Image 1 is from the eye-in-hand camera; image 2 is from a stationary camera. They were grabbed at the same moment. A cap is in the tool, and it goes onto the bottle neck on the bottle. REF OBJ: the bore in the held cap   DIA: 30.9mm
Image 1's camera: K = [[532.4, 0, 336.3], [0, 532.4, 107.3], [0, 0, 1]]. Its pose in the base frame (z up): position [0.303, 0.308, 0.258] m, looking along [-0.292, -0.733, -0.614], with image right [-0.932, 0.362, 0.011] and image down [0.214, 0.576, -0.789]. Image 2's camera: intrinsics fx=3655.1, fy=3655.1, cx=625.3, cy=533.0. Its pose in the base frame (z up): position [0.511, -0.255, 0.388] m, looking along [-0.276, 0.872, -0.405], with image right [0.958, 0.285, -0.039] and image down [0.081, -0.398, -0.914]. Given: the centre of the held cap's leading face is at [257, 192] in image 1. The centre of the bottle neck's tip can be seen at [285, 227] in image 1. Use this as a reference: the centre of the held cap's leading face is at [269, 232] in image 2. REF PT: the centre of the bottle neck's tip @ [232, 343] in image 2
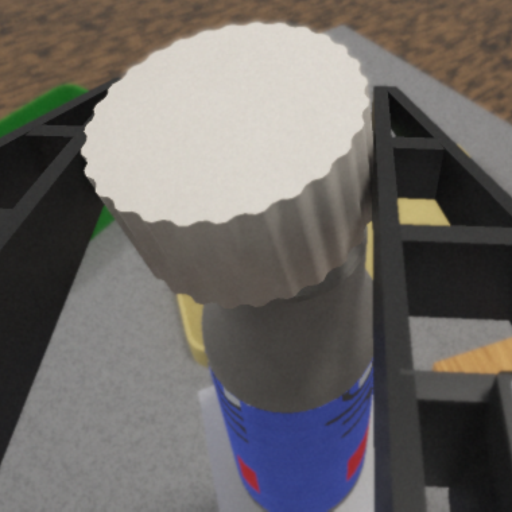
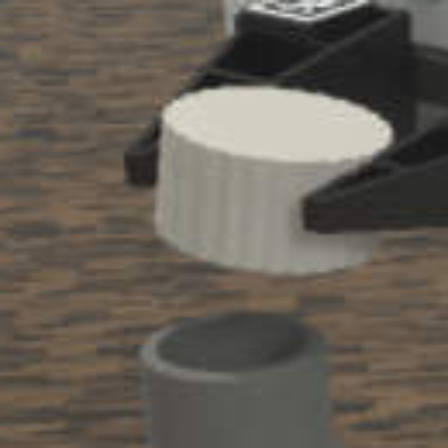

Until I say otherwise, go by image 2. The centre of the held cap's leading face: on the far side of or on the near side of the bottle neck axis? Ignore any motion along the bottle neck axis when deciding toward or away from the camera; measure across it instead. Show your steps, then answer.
Image 2: bottom at [269, 232], bottle neck at [232, 343]
Image 1: bottom at [257, 192], bottle neck at [285, 227]
Let g be the gap along the axis, d the offset away from image 2's camera, and s the offset to the right in image 2
s ≈ 7.2 mm
In image 2 it looks 17.0 mm out along the axis: 0.94 g + 0.35 d = 17.0
In image 1 it looks 5.4 mm out along the axis: 0.64 g - 0.61 d - 0.47 s = 5.4
Solving: g = 16.9 mm, d = 3.3 mm
Final answer: Far side
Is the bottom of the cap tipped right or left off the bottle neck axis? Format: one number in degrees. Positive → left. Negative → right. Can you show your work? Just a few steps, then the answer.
Bottom at [269, 232]
10 mm back along its center line: [274, 173]
If it were straight, that would be at [264, 172]
The difference has a component of 10.0 px right
At about 6.38 px/mm, that's 10.0 / 6.38 = 1.6 mm
Its top leans asin(1.6 / 10) = 9° that way, so its bottom points left
Final answer: 9
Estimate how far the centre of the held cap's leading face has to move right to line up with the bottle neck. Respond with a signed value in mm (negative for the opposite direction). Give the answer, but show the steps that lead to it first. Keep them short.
Bottom at [269, 232], bottle neck at [232, 343]
Gap along the axis ≈ 16.9 mm
Pushed straight on, it lands at [277, 332]
Its miss has a component of 45.4 px right
Scale that way ≈ 6.28 px/mm
Offset = 45.4 / 6.28 = 7.2 mm
Final answer: -7.2
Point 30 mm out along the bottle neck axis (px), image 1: [275, 93]
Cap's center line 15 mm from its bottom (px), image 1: [232, 122]
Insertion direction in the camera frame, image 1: [-0.01, 0.79, 0.61]
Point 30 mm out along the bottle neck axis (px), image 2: [217, 163]
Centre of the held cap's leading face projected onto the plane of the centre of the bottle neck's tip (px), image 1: [265, 262]
